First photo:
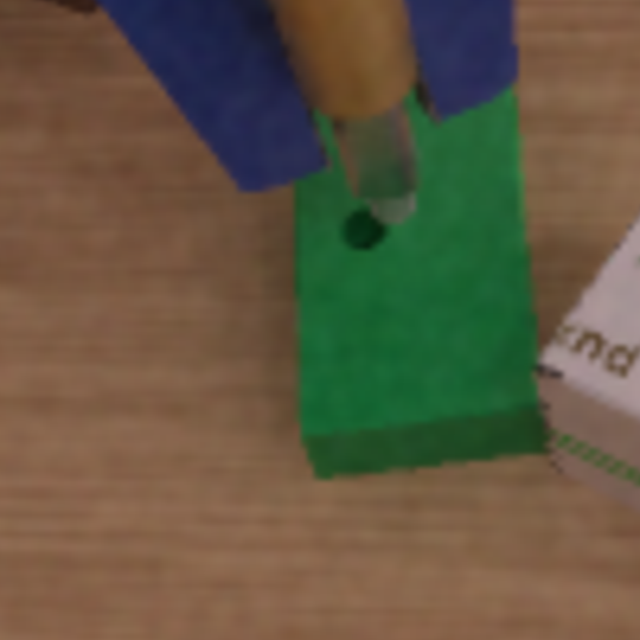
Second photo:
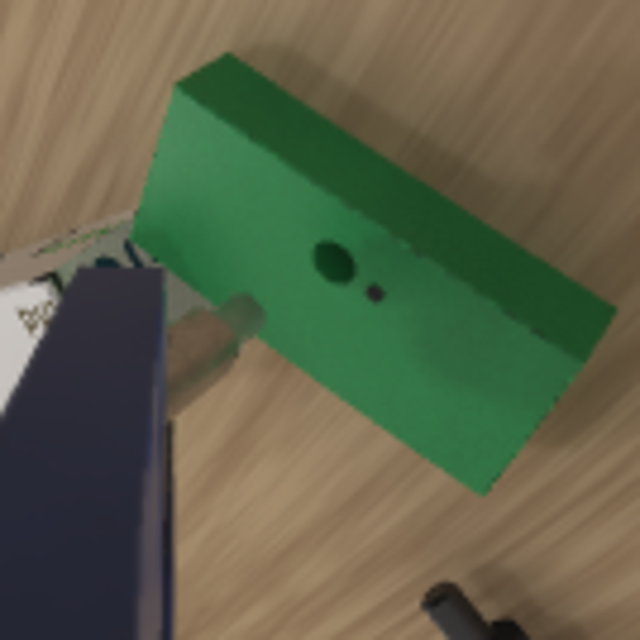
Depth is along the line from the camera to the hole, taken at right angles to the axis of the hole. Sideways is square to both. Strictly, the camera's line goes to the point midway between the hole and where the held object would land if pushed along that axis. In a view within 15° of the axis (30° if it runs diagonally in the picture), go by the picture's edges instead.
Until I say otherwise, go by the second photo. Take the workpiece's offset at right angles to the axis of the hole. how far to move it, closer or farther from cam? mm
closer, 5.3 mm

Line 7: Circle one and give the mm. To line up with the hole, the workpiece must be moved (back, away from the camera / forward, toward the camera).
Forward, toward the camera, 5.3 mm
